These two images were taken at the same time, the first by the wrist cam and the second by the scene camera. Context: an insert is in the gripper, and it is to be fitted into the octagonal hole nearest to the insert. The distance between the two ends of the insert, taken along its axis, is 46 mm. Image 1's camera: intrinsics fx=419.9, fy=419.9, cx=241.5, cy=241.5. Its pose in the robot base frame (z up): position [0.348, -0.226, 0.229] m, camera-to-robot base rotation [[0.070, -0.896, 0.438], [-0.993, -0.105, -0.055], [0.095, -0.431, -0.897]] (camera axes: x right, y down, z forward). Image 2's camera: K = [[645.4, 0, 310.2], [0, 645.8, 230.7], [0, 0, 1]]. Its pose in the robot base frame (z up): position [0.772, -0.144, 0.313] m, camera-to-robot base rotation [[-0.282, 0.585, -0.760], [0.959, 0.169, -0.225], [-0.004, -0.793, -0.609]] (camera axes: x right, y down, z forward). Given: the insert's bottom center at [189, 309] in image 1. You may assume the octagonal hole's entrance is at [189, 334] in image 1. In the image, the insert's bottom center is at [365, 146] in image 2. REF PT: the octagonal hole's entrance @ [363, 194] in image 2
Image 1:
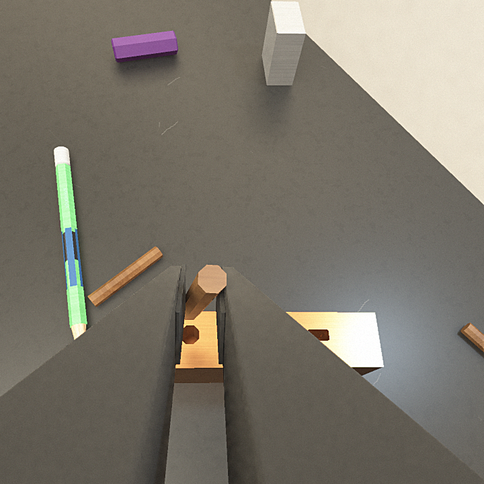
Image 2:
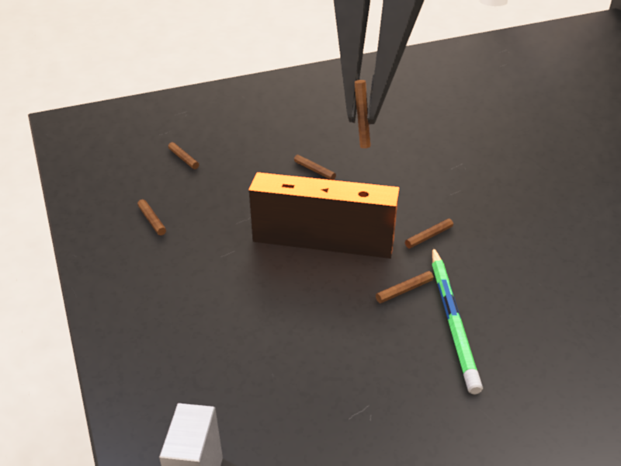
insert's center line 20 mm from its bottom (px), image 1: [197, 298]
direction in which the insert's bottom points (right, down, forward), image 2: [0.12, 0.87, 0.48]
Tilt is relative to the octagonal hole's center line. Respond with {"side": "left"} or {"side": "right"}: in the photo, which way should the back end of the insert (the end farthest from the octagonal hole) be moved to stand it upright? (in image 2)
{"side": "right"}
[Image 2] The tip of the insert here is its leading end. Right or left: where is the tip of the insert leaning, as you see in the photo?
right
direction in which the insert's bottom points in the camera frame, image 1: [-0.24, 0.31, 0.92]
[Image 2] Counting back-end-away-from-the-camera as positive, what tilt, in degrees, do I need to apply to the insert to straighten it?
-8 degrees
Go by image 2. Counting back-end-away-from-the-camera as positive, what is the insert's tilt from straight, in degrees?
8 degrees
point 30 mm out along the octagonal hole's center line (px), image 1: [188, 315]
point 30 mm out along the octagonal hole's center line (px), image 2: [365, 158]
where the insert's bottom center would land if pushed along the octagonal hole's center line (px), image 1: [191, 336]
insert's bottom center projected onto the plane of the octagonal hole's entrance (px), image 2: [362, 193]
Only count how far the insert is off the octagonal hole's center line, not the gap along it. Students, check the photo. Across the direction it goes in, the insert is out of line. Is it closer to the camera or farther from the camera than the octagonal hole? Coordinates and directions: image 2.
Farther
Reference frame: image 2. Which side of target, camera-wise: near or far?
Far.
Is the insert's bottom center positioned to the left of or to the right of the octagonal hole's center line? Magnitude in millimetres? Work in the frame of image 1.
0.6 mm right
